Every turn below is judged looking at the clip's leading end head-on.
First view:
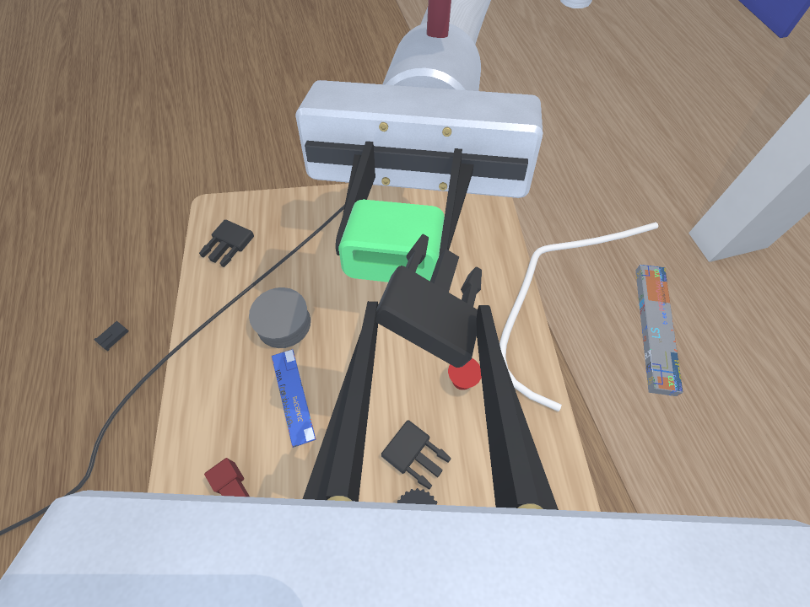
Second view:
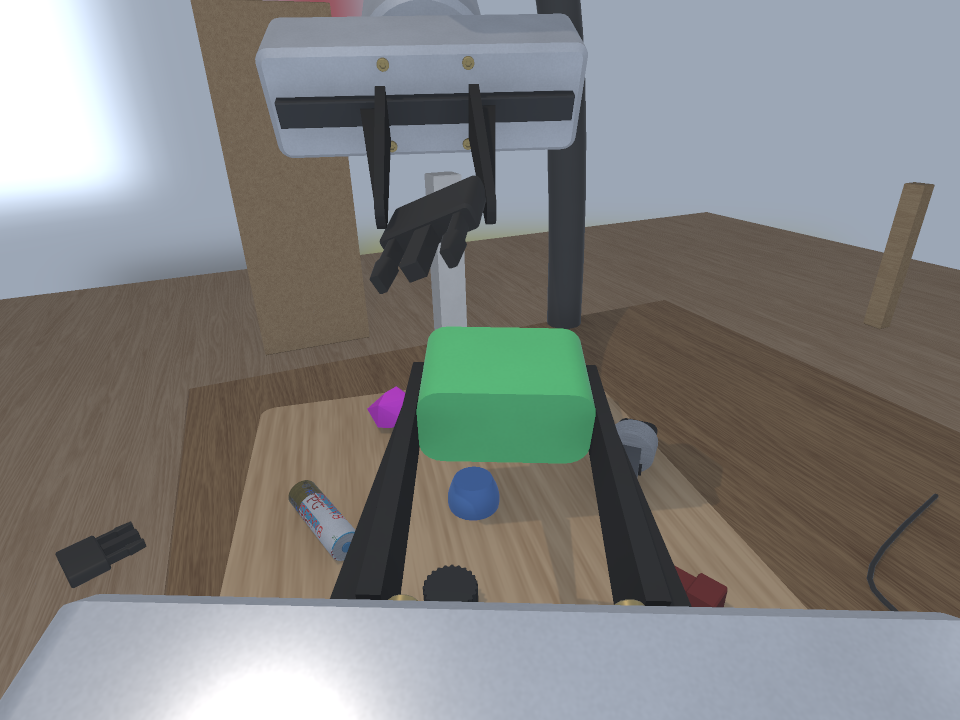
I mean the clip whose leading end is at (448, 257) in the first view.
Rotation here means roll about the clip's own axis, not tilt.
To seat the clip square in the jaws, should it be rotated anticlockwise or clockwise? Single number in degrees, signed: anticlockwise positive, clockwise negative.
-27.0
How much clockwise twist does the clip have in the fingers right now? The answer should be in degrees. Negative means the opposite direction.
-27.0
